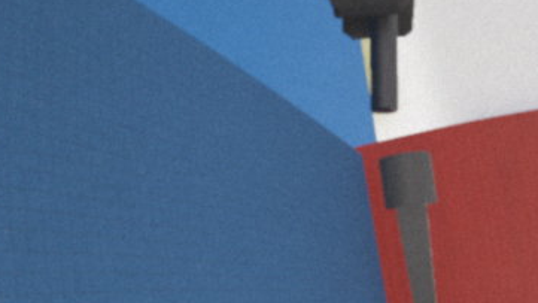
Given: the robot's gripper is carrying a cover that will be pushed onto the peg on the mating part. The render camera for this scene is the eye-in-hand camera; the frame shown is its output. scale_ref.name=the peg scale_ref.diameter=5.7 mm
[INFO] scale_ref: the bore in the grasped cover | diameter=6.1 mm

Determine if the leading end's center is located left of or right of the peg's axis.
right

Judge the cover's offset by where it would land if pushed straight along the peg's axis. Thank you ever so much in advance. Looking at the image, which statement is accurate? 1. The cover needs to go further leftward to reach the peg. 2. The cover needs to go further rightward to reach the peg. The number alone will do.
1

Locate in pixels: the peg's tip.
x=384, y=111

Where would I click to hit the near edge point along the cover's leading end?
x=404, y=152

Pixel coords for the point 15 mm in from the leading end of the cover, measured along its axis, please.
x=414, y=229

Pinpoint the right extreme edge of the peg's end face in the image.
x=396, y=111

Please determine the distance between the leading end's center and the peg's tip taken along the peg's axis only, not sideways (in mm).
9.6

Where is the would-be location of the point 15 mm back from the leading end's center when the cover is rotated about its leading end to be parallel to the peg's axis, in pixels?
x=406, y=230

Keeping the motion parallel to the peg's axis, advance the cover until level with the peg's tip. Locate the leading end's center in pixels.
x=403, y=109
